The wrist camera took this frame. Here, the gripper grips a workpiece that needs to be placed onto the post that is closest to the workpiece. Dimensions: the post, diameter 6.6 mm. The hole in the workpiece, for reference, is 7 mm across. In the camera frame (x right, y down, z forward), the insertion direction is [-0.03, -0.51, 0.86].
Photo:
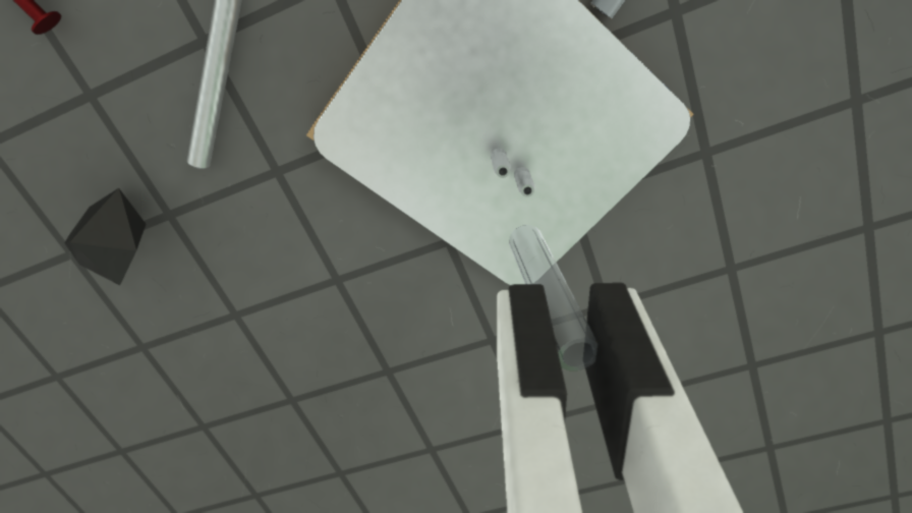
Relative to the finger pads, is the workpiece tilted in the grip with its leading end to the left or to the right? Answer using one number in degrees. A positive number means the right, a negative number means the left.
-9

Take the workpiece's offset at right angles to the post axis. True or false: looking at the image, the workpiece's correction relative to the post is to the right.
False

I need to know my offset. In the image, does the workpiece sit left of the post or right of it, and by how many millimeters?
Right of it, 0.9 mm

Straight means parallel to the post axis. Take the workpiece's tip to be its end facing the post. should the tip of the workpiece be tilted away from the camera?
yes

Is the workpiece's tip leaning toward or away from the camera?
It's leaning toward the camera.

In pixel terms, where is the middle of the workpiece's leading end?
(525, 238)

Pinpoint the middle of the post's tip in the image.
(503, 171)

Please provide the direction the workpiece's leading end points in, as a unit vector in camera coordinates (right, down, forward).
[-0.14, -0.54, 0.83]

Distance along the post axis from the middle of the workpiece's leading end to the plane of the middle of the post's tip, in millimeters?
54.4 mm

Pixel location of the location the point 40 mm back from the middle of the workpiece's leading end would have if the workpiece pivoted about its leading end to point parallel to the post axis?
(549, 322)

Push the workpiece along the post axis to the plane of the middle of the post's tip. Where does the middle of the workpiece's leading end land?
(504, 169)

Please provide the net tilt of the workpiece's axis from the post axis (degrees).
7°
